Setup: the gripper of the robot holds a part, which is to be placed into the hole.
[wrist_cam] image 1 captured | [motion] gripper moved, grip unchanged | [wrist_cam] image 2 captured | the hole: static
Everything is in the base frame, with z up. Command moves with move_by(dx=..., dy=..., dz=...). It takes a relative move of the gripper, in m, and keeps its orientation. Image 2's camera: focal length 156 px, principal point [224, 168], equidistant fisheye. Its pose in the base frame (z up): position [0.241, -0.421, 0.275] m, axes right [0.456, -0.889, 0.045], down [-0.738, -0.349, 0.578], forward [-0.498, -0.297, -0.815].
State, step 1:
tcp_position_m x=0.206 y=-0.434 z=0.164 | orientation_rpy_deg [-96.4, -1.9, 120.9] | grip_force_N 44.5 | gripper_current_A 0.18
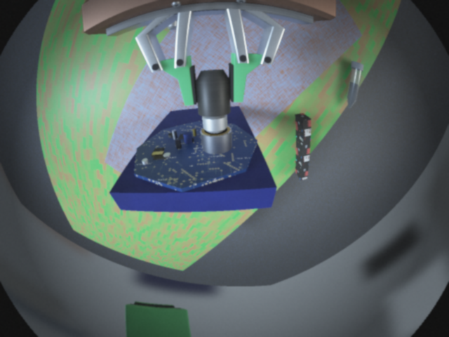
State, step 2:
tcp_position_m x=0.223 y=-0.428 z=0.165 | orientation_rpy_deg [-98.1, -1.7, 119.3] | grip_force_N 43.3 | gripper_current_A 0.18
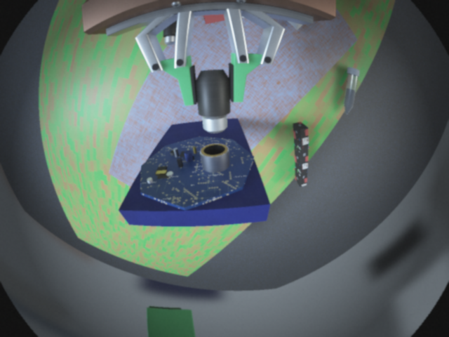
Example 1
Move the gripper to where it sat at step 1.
move_by(dx=-0.017, dy=-0.006, dz=-0.001)

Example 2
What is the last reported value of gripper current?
0.18 A
